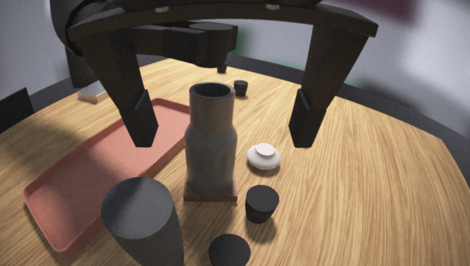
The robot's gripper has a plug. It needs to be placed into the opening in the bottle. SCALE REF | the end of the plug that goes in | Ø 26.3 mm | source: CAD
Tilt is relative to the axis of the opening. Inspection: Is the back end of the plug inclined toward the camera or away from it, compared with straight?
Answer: The back end is inclined 5° toward the camera.

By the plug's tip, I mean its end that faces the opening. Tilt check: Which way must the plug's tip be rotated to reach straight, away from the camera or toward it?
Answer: The tip must be rotated 5° toward the camera.

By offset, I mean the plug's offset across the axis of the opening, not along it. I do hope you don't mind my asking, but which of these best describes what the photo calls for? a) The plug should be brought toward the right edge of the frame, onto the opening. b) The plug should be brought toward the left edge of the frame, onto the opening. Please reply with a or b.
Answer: a

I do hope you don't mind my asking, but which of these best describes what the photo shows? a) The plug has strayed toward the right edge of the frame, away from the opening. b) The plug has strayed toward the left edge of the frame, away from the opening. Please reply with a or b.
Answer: b

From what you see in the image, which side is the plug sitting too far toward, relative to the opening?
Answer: The left
